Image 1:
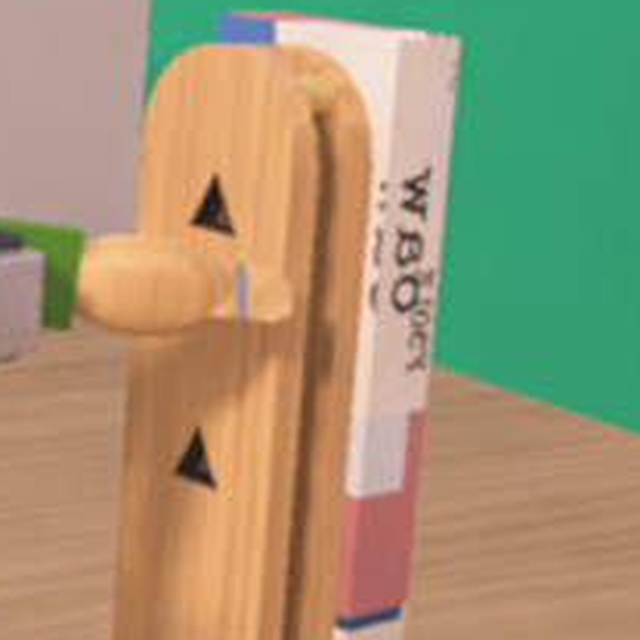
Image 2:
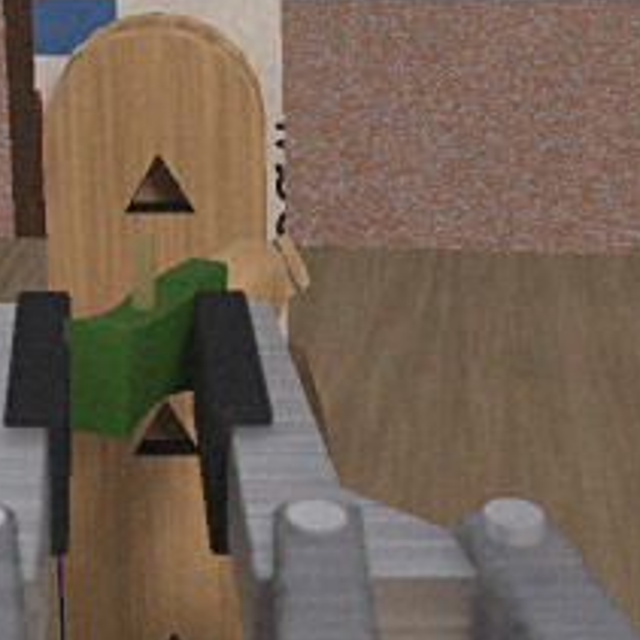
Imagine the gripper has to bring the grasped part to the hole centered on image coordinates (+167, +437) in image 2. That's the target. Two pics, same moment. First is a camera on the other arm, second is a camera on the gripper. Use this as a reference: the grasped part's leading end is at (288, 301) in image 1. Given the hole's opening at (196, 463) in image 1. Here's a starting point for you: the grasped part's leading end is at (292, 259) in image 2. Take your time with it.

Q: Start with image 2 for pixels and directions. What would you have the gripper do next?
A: Tilt the grasped part's tail end 21 degrees to the right and 5 degrees away from the viewer, pivoting on its leading end. Shift the grasped part 15.2 mm to the left and 25.6 mm away from the viewer. Then guide it straight in.
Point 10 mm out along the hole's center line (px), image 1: (137, 473)
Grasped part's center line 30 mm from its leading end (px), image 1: (53, 276)
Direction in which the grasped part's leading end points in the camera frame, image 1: [0.92, 0.08, 0.38]
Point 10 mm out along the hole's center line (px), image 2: (163, 471)
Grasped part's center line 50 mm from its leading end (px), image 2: (121, 363)
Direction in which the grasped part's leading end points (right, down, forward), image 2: [0.45, -0.08, 0.89]
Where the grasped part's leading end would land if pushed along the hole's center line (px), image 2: (292, 254)
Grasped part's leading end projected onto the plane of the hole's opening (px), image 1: (300, 300)
